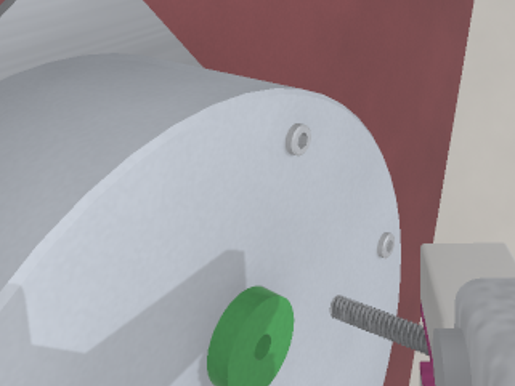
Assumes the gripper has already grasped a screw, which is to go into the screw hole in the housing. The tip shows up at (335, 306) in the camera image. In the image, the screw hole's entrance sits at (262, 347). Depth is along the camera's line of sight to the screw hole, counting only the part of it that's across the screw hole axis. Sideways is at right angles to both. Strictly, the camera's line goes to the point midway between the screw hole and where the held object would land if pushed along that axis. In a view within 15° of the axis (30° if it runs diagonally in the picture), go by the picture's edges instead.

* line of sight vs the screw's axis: 60°
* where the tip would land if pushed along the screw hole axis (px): (284, 282)
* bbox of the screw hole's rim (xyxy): [254, 334, 271, 360]

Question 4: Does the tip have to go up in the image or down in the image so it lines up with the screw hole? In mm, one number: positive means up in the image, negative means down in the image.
-8.6

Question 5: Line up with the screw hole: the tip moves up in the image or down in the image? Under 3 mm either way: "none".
down

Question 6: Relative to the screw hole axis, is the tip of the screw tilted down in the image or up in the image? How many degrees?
3° down

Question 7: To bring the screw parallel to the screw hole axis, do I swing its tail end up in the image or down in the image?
down
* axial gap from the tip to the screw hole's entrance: 9.0 mm
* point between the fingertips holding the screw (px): (461, 334)
